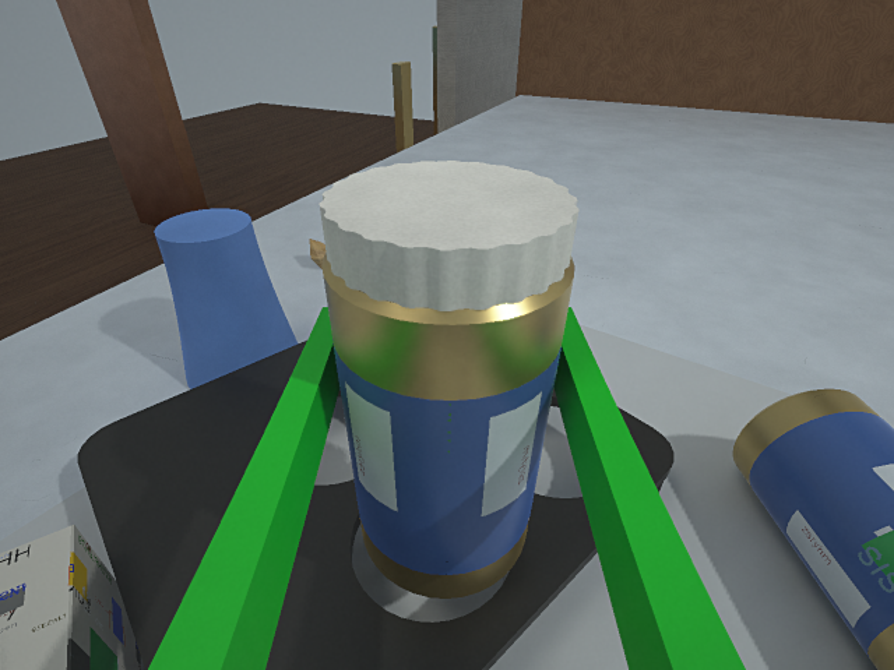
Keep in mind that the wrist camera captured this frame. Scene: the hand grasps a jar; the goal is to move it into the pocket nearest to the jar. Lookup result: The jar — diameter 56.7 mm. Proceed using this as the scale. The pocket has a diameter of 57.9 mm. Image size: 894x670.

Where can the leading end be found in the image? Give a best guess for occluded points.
(444, 518)

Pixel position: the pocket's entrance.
(432, 535)

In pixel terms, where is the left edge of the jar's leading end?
(368, 519)

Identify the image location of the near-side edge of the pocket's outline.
(432, 622)

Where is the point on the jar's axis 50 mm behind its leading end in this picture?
(446, 414)

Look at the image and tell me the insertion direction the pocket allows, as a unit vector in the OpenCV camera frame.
[0.00, 0.82, 0.57]

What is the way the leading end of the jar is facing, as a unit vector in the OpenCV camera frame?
[-0.01, 0.82, 0.57]

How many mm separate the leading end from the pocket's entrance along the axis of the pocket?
7.9 mm

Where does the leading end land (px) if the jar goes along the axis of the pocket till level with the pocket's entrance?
(444, 531)

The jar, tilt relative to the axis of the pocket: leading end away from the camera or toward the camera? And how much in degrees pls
0°

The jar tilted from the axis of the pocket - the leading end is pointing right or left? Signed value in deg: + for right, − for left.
-1

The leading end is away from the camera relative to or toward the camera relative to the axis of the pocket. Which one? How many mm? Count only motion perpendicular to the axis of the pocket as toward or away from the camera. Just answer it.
Away, 1.4 mm

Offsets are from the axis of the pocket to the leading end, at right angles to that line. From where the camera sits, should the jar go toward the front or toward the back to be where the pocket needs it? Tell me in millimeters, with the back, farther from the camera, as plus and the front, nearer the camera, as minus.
-1.4 mm
